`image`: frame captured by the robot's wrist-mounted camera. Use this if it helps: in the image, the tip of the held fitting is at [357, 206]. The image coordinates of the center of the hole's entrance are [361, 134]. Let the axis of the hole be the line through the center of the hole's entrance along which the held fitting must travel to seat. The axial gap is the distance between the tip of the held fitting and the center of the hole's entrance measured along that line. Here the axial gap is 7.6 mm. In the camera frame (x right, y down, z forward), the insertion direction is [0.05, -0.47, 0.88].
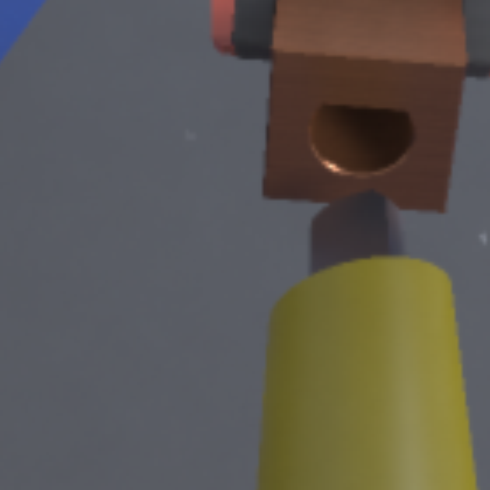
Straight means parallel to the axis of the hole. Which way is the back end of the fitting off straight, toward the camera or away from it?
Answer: Toward the camera, by 8°.
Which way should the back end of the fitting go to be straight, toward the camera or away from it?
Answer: Away from the camera, by 8°.
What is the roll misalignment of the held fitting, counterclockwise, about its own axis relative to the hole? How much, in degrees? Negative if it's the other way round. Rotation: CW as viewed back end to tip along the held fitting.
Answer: 23
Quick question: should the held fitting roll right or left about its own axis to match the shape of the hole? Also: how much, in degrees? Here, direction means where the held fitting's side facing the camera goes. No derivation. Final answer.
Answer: 23° right
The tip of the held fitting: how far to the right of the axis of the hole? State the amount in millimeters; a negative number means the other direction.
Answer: -0.4
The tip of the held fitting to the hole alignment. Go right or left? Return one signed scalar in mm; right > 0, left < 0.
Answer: 0.4
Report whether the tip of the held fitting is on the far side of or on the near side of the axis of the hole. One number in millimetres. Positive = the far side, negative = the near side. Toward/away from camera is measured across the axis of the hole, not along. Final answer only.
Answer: 5.8
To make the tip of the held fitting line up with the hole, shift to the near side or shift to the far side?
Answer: near side
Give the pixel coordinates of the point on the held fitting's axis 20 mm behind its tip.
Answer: [359, 301]
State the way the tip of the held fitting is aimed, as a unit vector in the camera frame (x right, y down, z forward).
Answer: [0.02, -0.34, 0.94]
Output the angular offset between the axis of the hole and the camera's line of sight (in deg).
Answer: 38
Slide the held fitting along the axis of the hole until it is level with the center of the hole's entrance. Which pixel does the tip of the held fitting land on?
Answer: [357, 168]
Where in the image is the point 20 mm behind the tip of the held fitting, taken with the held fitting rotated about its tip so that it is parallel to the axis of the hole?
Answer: [354, 320]
